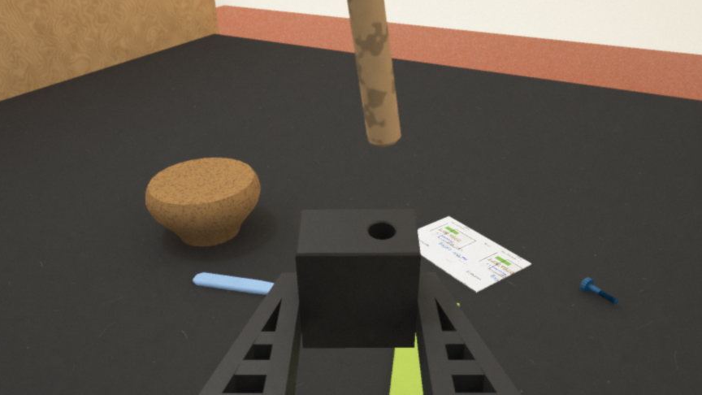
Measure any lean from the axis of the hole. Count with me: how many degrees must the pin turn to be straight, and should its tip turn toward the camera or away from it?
7 degrees, away from the camera.
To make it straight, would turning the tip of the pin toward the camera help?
No
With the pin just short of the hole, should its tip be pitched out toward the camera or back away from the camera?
Back away from the camera
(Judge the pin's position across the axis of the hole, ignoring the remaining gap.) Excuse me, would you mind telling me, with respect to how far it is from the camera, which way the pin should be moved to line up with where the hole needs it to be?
Farther from the camera
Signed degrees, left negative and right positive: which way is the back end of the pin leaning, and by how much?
-8°
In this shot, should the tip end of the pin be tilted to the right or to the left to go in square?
It should be tilted to the left.
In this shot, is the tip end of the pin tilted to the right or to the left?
It's tilted to the right.
